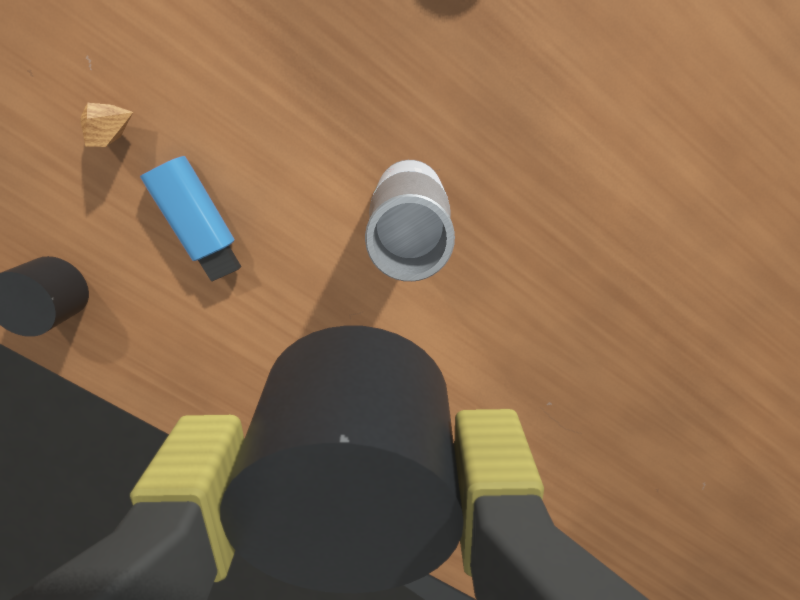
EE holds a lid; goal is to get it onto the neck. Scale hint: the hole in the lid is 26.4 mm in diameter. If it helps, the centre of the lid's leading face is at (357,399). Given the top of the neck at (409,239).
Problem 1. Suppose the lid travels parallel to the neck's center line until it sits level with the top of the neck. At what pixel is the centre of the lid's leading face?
(378,280)
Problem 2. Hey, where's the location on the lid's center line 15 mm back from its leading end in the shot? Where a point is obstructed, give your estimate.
(349,472)
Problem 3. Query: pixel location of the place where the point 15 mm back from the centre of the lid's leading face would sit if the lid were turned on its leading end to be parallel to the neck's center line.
(346,460)
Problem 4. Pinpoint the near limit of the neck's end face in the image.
(414,196)
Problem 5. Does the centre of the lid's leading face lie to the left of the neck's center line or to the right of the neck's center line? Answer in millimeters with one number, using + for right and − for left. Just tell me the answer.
-8
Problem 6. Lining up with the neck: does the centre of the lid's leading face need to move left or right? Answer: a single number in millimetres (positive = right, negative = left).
8
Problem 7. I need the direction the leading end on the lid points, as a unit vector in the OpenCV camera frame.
[0.00, -0.51, 0.86]
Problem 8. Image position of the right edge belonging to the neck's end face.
(452,244)
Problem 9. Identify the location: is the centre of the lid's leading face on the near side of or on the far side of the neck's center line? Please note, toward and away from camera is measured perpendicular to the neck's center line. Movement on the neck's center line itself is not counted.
Far side
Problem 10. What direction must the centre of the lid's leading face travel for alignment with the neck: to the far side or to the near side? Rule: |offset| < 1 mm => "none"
Near side
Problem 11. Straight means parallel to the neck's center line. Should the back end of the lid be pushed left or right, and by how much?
Left, 2°
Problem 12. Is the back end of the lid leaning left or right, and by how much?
Right, 2°
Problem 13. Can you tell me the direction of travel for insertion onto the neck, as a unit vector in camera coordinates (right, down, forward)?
[0.02, -0.37, 0.93]
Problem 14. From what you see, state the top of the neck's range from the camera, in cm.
13.2 cm
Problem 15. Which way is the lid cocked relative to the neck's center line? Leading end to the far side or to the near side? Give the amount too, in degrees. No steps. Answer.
9° to the near side
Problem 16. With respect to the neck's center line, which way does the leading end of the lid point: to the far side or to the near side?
Near side
